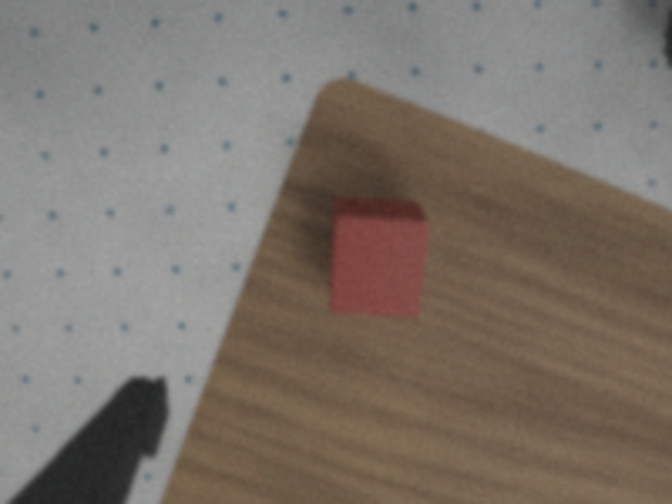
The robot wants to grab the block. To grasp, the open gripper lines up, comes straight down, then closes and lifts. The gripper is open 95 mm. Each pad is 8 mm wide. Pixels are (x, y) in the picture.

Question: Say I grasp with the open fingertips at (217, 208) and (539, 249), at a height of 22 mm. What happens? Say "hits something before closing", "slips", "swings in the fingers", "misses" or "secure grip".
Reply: secure grip
